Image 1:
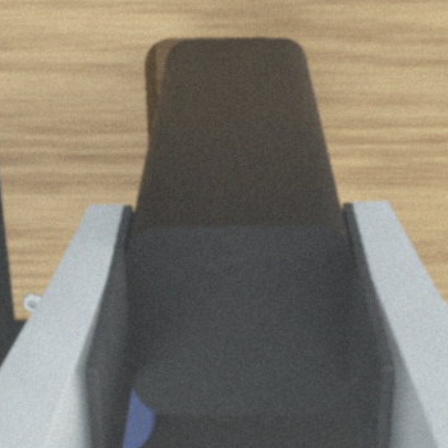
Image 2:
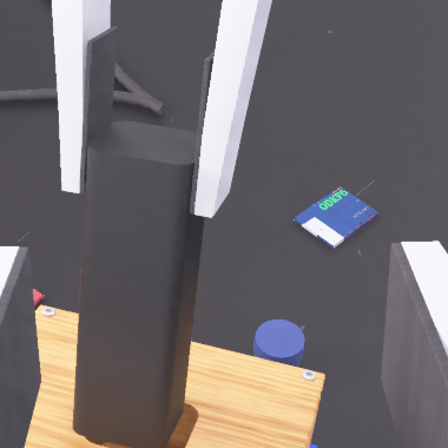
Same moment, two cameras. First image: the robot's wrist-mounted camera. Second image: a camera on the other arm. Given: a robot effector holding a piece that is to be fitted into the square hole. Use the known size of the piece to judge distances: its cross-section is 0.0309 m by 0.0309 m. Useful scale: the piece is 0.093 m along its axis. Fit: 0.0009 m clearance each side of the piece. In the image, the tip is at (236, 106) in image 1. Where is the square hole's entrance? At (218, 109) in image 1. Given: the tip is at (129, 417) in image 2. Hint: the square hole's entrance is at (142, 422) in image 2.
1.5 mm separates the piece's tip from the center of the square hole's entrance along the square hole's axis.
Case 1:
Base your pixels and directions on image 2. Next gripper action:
Tilt the piece's back end 3.7 degrees toward the camera, pivoting on its tip. Shift the piece 4 mm right. Then guide it straight in.
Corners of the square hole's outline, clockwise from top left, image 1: (143, 38), (291, 36), (289, 177), (149, 177)
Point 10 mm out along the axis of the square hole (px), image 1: (215, 122)
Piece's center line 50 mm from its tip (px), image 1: (237, 197)
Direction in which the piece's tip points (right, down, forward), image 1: [0.04, -0.45, 0.89]
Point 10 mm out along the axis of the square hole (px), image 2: (145, 397)
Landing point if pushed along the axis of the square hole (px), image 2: (128, 421)
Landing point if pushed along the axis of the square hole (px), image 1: (236, 104)
